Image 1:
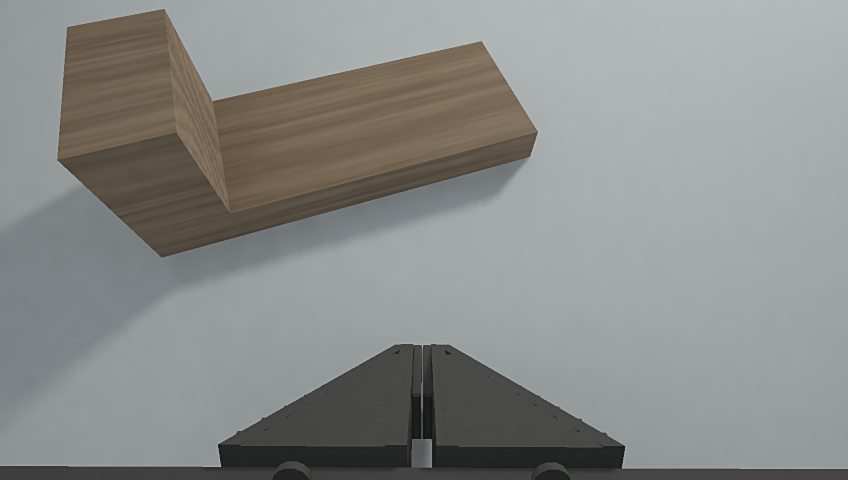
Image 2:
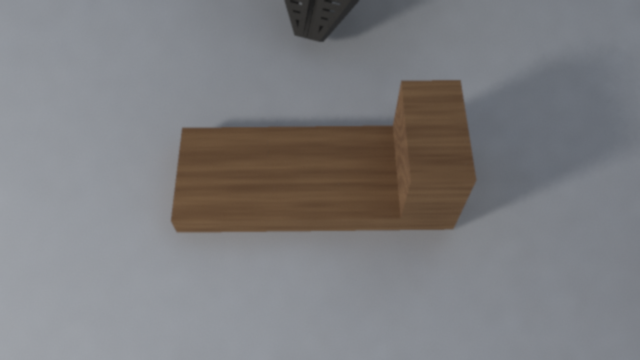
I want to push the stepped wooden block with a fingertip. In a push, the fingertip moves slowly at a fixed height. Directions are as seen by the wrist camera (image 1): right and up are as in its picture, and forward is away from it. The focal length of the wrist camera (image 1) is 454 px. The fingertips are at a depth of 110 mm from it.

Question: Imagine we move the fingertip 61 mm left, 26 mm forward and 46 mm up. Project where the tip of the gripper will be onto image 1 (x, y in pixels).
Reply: (220, 187)

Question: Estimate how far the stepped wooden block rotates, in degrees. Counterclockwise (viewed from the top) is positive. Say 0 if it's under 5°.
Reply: -17

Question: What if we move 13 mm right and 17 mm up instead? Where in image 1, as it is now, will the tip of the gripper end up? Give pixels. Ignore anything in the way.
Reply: (474, 292)

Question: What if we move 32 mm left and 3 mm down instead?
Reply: (289, 375)
